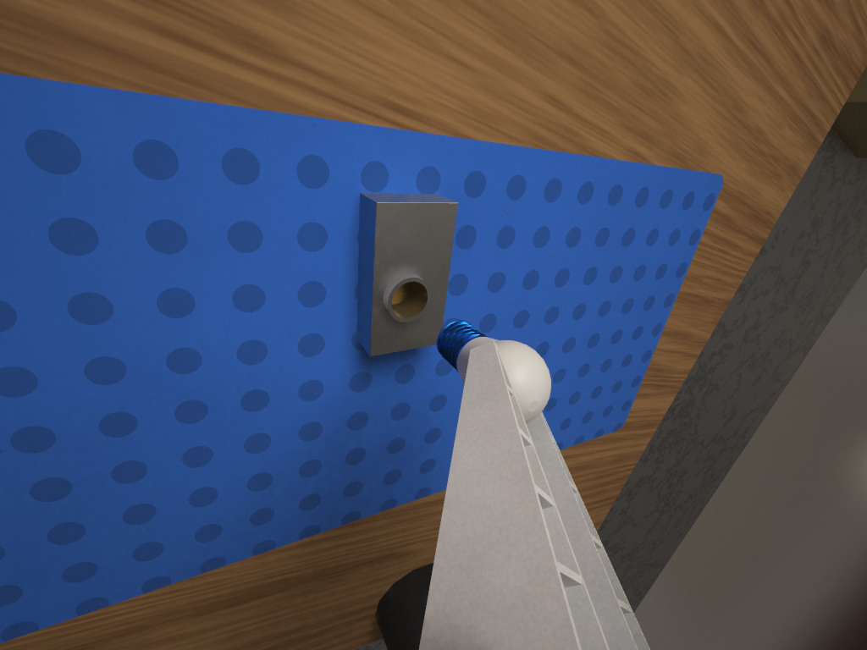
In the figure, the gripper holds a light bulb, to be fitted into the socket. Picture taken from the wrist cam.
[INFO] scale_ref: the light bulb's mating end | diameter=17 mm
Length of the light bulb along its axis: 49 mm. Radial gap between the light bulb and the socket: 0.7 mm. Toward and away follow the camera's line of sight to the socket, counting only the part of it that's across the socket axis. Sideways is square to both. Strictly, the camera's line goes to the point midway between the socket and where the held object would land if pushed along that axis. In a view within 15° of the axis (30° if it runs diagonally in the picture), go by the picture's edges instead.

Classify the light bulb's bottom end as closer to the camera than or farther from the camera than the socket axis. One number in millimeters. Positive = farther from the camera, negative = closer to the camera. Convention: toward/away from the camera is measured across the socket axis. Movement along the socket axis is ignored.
0.5

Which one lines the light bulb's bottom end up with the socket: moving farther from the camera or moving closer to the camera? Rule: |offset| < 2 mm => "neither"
neither

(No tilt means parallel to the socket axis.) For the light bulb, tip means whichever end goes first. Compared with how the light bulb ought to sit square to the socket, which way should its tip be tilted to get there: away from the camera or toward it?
Toward it

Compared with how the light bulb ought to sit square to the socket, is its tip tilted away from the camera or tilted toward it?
Away from the camera

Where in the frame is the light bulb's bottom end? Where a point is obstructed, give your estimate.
[454, 338]

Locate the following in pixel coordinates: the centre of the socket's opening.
[410, 300]

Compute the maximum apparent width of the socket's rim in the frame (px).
40 px

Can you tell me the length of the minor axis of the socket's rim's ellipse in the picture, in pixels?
32 px

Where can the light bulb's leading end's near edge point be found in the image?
[442, 328]

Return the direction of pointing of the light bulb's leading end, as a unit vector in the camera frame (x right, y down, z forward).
[-0.44, -0.38, 0.81]

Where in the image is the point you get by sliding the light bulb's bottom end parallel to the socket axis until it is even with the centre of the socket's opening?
[411, 300]

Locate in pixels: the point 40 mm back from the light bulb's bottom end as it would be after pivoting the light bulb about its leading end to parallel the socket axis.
[519, 396]
